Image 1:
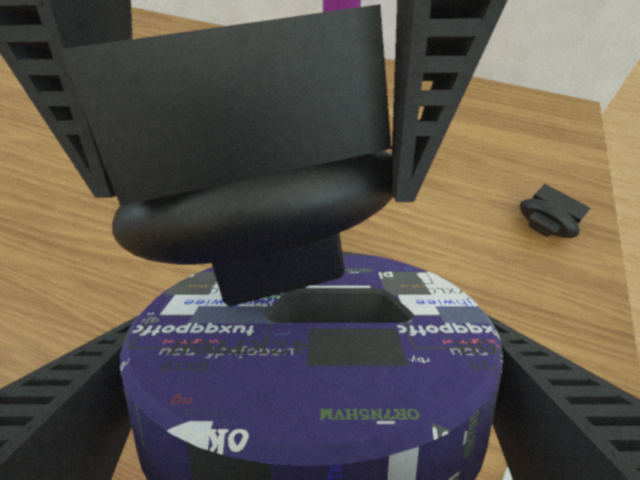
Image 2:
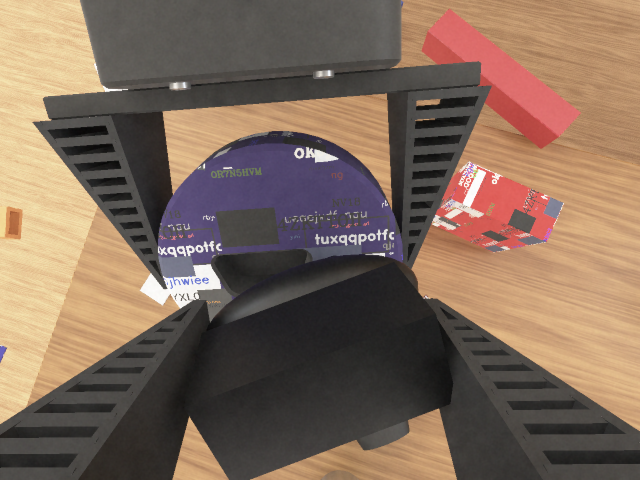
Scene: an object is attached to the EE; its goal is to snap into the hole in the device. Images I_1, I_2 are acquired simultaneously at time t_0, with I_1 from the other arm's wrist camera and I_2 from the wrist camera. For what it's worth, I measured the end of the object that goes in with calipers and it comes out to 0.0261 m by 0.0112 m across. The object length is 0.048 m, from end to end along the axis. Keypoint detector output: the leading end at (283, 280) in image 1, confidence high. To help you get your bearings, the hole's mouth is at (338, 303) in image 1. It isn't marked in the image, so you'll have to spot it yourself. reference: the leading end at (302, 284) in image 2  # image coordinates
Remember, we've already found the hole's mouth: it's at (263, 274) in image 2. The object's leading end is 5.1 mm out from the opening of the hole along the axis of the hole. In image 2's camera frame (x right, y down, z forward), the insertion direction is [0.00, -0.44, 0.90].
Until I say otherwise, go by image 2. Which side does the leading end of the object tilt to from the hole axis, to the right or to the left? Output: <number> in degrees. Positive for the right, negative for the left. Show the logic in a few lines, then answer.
Leading end at (302, 284)
30 mm back along its center line: (315, 344)
If it were straight, that would be at (296, 355)
The difference has a component of 16.3 px to the right
At about 4.37 px/mm, that's 16.3 / 4.37 = 3.7 mm
Its back end leans asin(3.7 / 30) = 7° that way, so its leading end points to the left
Answer: -7

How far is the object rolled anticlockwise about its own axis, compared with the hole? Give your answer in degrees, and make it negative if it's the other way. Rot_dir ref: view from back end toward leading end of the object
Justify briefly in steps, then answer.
Across its leading end, its midline runs from (264, 298) to (340, 270)
Matched to the hole, that would run from (261, 289) to (341, 278)
So it's rolled about 14° anticlockwise
Answer: +14

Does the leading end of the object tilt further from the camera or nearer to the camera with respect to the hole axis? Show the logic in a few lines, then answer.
Leading end at (302, 284)
30 mm back along its center line: (315, 344)
If it were straight, that would be at (296, 355)
The difference has a component of 12.6 px nearer to the camera
At about 3.4 px/mm, that's 12.6 / 3.4 = 3.7 mm
Its back end leans asin(3.7 / 30) = 7° that way, so its leading end points further from the camera
Answer: further

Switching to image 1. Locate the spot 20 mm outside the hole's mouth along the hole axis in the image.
(339, 216)

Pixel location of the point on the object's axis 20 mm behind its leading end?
(264, 193)

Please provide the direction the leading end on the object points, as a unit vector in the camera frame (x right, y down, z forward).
[0.15, 0.90, 0.40]

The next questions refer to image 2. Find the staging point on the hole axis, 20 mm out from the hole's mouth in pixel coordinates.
(253, 314)

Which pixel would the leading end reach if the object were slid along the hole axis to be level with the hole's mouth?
(302, 275)

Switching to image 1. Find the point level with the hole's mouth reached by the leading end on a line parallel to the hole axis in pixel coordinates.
(283, 301)

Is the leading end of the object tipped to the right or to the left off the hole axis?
right
